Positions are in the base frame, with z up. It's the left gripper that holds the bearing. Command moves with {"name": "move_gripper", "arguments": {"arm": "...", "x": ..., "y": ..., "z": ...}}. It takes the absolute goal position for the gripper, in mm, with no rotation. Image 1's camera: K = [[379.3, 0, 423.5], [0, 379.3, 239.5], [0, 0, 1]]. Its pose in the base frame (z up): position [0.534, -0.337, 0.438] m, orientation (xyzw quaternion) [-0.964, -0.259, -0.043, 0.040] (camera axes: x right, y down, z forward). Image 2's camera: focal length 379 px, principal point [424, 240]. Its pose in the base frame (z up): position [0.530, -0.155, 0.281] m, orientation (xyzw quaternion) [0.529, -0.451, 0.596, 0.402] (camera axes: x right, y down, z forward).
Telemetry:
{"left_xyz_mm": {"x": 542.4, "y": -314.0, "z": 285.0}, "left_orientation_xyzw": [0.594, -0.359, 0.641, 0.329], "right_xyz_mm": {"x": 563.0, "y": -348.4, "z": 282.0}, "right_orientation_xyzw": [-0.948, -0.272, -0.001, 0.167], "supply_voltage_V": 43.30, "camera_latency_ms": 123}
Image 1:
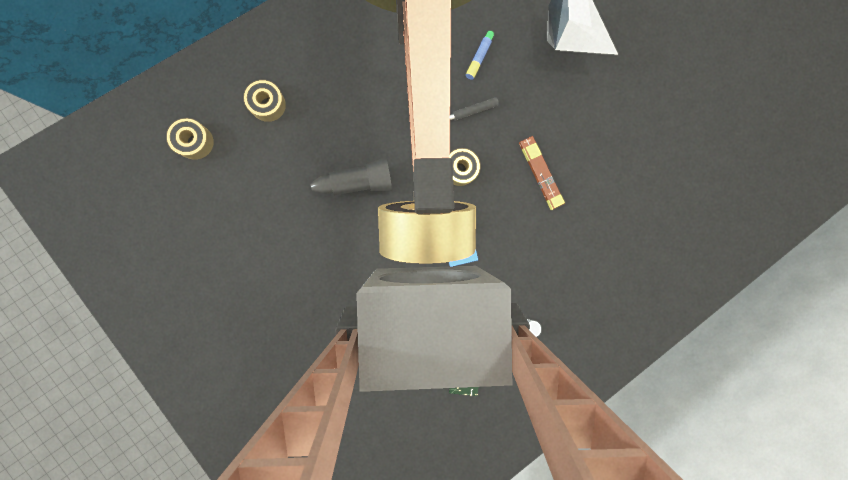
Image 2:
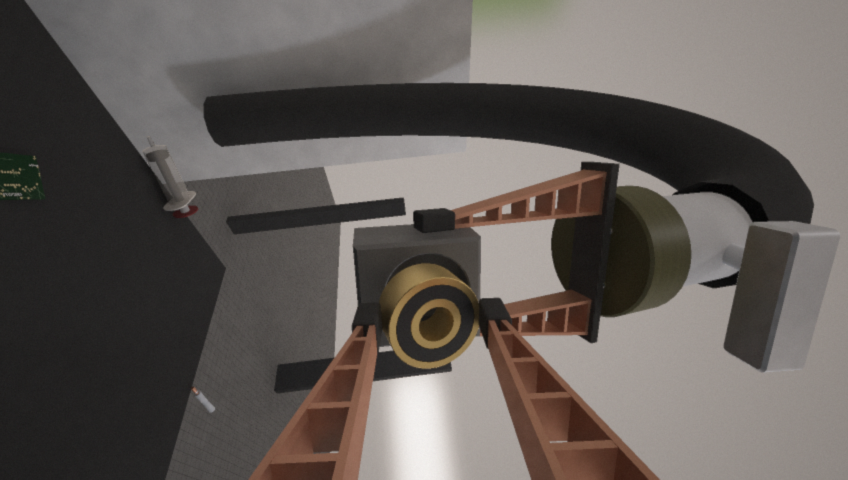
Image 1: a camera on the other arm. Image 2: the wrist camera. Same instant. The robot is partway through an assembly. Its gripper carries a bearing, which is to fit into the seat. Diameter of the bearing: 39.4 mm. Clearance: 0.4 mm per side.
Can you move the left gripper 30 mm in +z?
{"name": "move_gripper", "arguments": {"arm": "left", "x": 542.4, "y": -314.0, "z": 315.0}}
